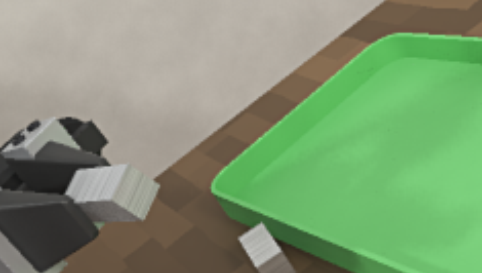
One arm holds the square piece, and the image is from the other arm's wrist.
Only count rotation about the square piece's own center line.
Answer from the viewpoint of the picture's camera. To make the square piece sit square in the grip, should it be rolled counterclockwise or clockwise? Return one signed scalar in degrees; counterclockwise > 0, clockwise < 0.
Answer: -18

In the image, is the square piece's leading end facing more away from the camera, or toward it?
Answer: Toward
